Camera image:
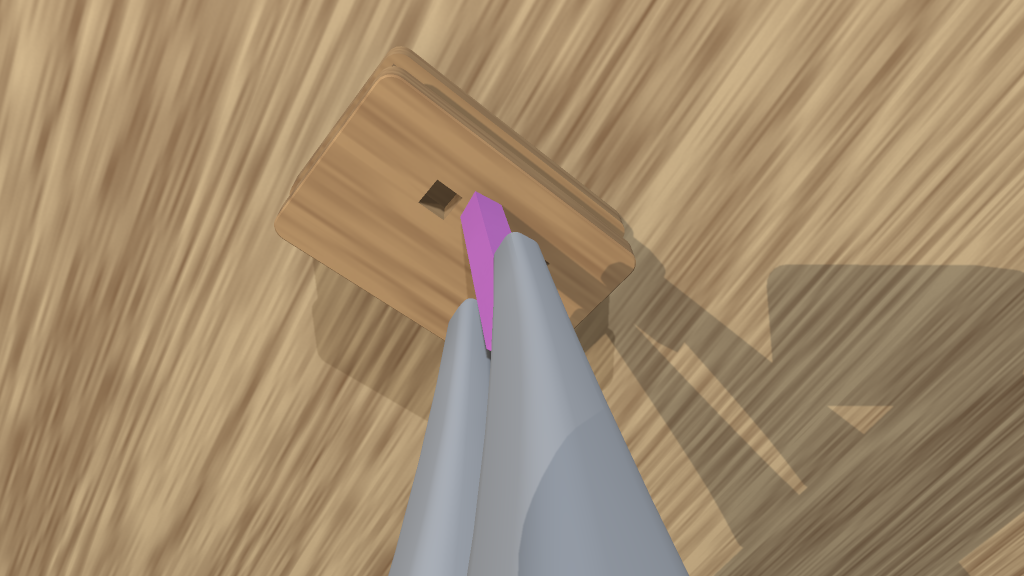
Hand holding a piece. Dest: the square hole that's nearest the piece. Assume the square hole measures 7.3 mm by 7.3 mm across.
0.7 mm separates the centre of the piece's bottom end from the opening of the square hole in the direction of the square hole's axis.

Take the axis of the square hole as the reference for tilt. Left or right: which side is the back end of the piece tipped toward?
Right

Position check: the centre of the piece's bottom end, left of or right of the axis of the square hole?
Right

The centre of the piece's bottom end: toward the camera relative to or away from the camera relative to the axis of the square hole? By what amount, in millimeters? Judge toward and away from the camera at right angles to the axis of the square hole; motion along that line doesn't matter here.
1.8 mm away

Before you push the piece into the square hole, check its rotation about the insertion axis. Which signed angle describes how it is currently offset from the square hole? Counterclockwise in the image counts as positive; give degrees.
+8°

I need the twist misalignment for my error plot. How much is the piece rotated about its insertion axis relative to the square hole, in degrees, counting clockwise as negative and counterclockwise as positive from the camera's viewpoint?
8°

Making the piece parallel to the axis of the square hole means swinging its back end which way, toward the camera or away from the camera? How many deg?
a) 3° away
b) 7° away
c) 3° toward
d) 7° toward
b

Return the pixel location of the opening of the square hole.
[440, 200]

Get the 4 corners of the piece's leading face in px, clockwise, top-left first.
[475, 191], [501, 204], [486, 230], [460, 216]

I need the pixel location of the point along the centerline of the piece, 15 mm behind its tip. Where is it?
[487, 233]

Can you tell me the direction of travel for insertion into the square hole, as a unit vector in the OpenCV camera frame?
[-0.04, -0.52, 0.85]

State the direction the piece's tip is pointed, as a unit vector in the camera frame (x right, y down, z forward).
[-0.13, -0.42, 0.90]

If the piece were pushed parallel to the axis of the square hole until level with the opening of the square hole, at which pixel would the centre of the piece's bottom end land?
[480, 209]

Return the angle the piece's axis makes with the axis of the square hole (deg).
8
